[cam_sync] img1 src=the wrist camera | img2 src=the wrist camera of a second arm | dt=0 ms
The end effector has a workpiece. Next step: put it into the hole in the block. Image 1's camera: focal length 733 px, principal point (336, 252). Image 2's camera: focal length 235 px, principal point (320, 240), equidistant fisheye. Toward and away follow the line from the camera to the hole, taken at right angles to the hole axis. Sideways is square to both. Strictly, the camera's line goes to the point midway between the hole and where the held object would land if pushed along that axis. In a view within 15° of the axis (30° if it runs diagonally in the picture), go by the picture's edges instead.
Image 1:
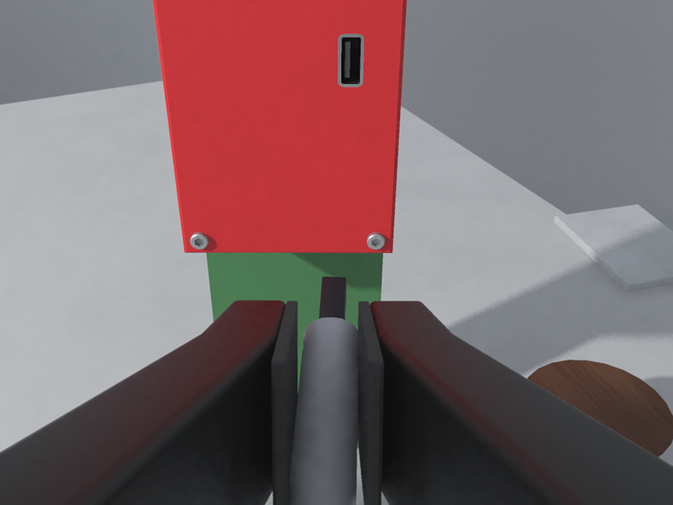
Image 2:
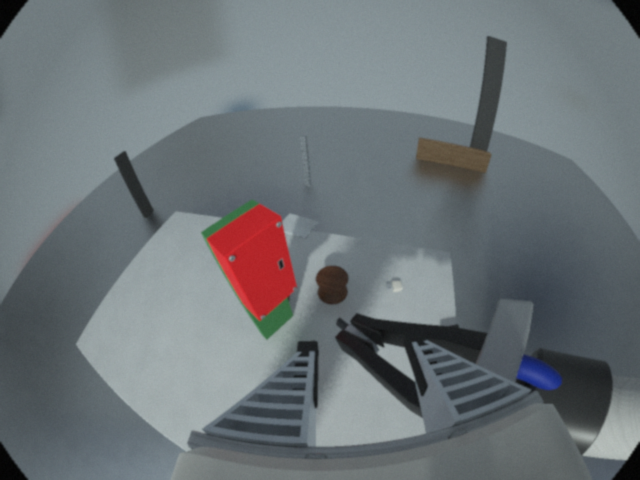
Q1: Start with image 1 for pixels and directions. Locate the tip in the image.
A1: (334, 301)

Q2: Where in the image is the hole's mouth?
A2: (350, 60)

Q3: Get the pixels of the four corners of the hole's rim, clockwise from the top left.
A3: (341, 37), (361, 37), (359, 84), (340, 83)

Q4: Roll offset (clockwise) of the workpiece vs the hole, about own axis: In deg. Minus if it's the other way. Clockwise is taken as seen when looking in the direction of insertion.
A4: 0

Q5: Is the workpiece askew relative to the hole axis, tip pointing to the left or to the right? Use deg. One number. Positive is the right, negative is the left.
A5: 3

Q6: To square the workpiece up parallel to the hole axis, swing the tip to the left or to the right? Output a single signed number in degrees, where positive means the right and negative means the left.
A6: -3

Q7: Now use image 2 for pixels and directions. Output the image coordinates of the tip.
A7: (337, 320)

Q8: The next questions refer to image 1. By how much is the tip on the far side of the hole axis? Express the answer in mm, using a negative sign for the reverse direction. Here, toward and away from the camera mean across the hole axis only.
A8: 19.0

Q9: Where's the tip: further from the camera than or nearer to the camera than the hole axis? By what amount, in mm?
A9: 19.0 mm further

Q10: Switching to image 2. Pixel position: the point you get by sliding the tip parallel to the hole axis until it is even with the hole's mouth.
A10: (281, 277)

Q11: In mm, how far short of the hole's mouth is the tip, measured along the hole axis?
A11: 80.9 mm

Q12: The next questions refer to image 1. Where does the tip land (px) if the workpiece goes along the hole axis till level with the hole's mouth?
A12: (332, 128)

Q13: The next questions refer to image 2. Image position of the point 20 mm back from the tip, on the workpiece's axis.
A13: (353, 334)

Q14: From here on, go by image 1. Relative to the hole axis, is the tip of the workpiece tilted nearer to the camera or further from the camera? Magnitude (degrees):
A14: 5° nearer

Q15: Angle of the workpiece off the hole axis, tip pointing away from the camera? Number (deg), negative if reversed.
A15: -5

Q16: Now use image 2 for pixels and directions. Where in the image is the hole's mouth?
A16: (281, 264)

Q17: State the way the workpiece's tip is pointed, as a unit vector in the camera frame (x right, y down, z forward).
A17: [-0.72, -0.52, 0.47]

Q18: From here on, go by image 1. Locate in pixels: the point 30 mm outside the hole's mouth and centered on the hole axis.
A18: (353, 102)

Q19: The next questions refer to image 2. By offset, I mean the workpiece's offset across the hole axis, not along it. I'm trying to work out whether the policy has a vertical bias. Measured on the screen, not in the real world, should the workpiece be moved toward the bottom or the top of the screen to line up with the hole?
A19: Top

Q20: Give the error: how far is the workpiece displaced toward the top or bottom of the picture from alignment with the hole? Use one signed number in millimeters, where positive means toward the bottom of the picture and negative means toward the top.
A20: +11.5 mm
